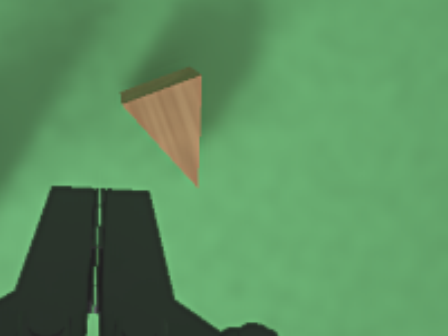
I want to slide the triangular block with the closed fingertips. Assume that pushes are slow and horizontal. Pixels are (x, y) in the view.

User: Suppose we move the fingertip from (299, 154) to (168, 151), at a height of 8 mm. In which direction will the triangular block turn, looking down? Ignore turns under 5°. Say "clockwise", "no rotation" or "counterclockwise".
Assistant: clockwise
